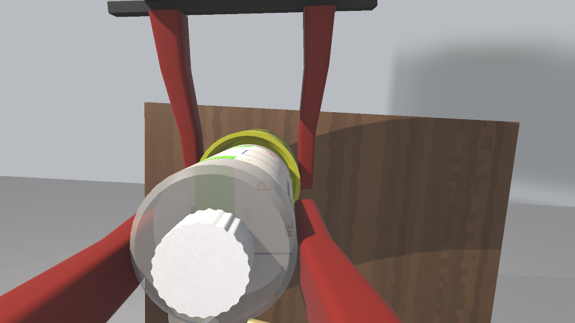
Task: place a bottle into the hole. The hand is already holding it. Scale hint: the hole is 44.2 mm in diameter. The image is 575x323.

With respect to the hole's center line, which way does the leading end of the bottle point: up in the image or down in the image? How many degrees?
0°
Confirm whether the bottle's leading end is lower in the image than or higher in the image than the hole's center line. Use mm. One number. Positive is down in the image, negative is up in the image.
0.8
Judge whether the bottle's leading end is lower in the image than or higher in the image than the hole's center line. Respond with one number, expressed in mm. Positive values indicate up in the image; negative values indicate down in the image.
-0.8
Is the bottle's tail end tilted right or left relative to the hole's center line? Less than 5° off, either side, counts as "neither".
neither
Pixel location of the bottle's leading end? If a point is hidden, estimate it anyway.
(249, 186)
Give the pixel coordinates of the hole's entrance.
(247, 184)
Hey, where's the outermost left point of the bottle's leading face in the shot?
(211, 186)
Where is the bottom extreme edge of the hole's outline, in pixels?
(248, 228)
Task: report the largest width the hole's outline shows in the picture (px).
89 px
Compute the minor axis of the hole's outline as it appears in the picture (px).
87 px
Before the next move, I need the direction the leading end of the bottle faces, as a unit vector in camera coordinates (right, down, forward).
[0.00, -0.09, 1.00]
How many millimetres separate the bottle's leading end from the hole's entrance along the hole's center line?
Unclear when looking along the axis: probably 0 to 12 mm. A look from the side would help.
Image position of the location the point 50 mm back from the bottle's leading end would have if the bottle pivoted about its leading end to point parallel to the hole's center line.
(236, 210)
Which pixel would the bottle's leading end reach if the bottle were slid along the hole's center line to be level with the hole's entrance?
(249, 186)
